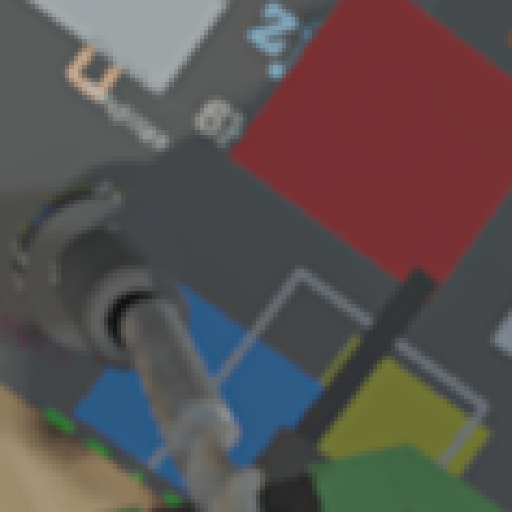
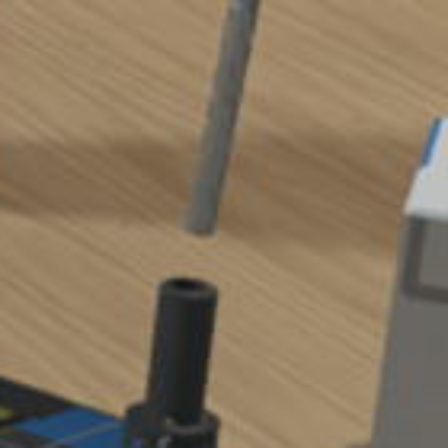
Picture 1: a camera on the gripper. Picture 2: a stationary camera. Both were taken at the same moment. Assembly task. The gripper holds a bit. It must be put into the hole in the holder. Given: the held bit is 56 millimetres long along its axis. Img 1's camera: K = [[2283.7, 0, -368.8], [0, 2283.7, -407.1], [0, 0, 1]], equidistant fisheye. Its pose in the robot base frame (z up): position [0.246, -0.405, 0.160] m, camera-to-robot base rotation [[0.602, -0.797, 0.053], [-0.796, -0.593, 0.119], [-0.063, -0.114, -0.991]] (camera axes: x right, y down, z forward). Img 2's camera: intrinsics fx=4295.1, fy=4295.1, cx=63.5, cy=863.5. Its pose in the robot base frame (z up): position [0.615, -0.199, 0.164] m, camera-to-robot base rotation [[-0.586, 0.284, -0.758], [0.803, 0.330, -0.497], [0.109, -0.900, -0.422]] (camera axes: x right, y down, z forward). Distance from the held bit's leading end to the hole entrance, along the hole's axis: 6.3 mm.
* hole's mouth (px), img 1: [137, 320]
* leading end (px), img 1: [150, 326]
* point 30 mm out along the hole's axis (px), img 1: [234, 446]
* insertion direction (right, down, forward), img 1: [0.06, 0.11, 0.99]
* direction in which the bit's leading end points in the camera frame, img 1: [0.13, 0.12, 0.98]
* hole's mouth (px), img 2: [189, 285]
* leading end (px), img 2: [198, 232]
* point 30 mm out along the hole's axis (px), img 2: [223, 13]
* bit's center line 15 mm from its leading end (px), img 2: [225, 97]
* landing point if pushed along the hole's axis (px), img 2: [191, 288]
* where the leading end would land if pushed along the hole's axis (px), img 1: [133, 305]
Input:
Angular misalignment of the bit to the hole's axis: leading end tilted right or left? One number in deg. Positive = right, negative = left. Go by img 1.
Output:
4
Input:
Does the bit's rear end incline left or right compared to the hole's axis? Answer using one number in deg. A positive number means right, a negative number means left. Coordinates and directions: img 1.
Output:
-4
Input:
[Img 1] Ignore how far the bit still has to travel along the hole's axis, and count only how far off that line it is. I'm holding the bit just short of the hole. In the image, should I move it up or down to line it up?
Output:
down
